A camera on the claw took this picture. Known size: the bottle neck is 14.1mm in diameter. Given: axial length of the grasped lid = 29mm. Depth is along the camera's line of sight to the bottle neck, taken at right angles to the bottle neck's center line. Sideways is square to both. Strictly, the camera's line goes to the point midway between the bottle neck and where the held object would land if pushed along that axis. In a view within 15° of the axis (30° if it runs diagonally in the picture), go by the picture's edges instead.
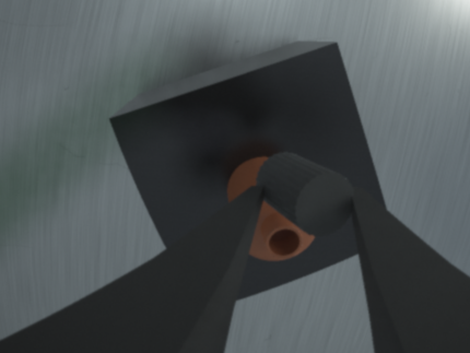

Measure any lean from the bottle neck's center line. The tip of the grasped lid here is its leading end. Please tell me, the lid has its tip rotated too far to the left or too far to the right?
Too far to the left.

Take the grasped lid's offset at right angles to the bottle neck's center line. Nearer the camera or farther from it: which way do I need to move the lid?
Farther from it.
